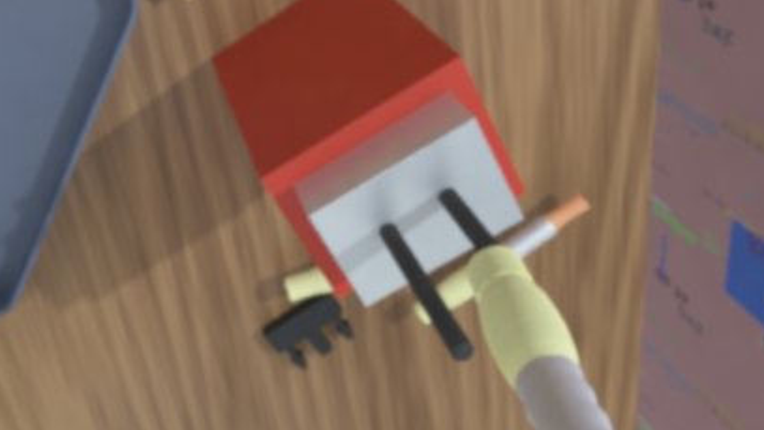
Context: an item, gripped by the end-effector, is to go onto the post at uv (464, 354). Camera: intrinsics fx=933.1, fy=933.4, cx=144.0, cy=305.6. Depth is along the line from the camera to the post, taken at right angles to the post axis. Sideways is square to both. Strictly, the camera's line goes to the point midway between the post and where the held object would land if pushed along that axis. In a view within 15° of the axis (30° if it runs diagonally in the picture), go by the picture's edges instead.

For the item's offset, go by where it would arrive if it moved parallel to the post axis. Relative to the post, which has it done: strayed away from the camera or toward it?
toward
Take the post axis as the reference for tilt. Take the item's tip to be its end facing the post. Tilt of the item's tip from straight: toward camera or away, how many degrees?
Away, 5.4°
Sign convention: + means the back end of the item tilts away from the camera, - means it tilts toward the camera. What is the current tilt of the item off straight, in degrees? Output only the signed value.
-5.4
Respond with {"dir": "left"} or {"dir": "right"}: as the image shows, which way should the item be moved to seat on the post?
{"dir": "left"}
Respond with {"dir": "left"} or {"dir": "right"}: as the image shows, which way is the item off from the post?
{"dir": "right"}
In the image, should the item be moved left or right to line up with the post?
Left
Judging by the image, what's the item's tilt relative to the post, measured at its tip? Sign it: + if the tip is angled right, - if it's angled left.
6.3°
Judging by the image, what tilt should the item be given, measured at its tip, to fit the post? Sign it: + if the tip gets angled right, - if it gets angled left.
-6.3°
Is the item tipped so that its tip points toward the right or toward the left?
Its tip points toward the right.
